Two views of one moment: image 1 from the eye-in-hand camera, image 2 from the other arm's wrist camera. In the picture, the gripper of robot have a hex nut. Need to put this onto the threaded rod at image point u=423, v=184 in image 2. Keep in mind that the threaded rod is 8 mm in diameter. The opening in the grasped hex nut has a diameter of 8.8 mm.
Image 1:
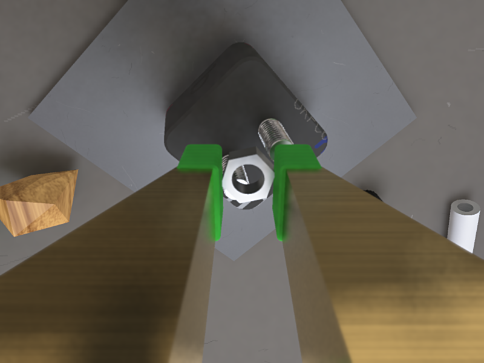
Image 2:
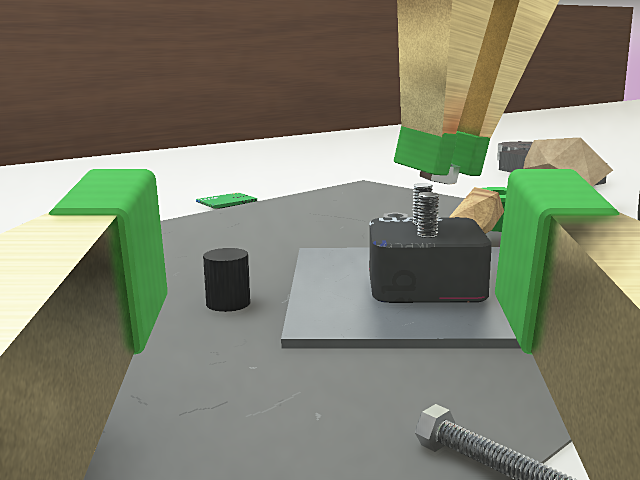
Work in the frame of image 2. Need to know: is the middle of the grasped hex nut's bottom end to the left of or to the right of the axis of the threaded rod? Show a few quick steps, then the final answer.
Leading end at x=437, y=180, threaded rod at x=423, y=184
Gap along the axis ≈ 3.3 mm
Pushed straight on, it lands at x=437, y=188
Its miss has a component of 14.5 px to the right
Scale that way ≈ 2.57 px/mm
Offset = 14.5 / 2.57 = 5.6 mm
So: right

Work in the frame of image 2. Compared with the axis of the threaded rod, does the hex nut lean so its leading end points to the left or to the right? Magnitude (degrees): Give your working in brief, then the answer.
Leading end at x=437, y=180
10 mm back along its center line: x=443, y=154
If it were straight, that would be at x=438, y=154
The difference has a component of 5.2 px to the right
At about 2.65 px/mm, that's 5.2 / 2.65 = 2.0 mm
Its tail end leans asin(2.0 / 10) = 12° that way, so its leading end points to the left
So: 12° left

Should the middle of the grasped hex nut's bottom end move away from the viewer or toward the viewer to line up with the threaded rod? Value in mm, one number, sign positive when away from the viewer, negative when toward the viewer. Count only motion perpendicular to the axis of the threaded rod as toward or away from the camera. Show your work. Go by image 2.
Image 2: leading end at x=437, y=180, threaded rod at x=423, y=184
Image 1: leading end at x=247, y=169, threaded rod at x=237, y=189
Let g be the gap along the axis, d the offset away from image 2's camera, and s the offset to the right in image 2
s ≈ 5.6 mm
In image 2 it looks 1.8 mm out along the axis: 0.98 g + 0.2 d = 1.8
In image 1 it looks 4.3 mm across the axis (right is positive): -0.92 d - 0.39 s = 4.3
Solving: g = 3.3 mm, d = -7.0 mm
So: +7.0

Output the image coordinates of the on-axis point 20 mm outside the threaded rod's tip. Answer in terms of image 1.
x=248, y=232

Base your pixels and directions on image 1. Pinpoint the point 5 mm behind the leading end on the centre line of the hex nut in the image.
x=247, y=176

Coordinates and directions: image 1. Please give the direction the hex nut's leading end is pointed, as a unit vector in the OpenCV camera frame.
[0.00, -0.41, 0.91]

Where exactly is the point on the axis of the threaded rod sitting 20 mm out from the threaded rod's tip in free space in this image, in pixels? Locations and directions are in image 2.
x=424, y=134

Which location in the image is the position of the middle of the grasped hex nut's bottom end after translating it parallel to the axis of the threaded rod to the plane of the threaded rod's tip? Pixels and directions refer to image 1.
x=245, y=164

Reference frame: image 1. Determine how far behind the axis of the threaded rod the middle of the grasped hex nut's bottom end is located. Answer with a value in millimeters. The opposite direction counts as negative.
-7.8
